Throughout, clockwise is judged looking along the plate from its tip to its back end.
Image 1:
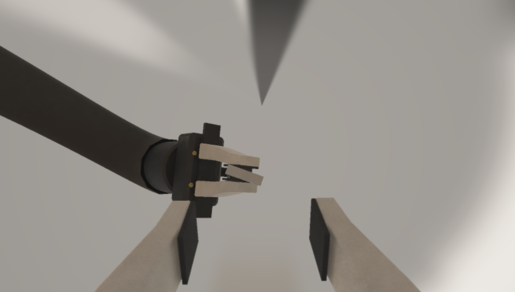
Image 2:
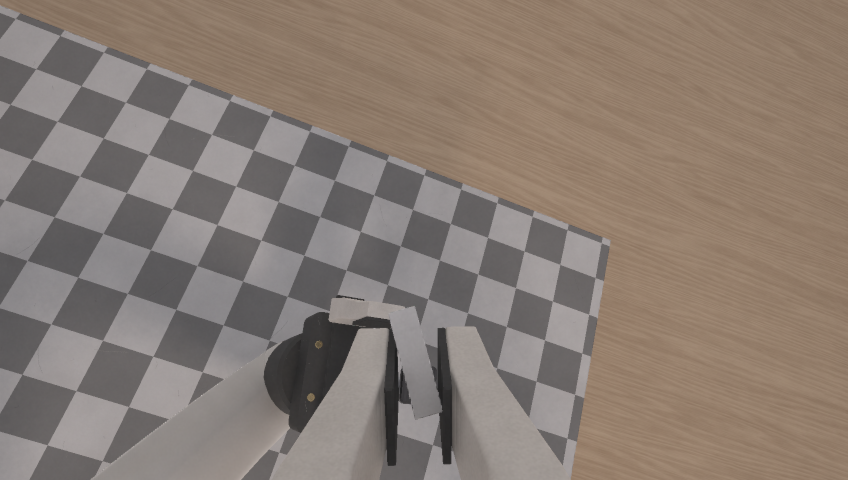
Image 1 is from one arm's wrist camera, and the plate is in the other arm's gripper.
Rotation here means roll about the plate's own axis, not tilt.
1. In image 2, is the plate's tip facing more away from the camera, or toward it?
Away
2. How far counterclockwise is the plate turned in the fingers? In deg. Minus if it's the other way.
-14
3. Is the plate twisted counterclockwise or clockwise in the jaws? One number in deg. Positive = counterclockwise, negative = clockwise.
-14
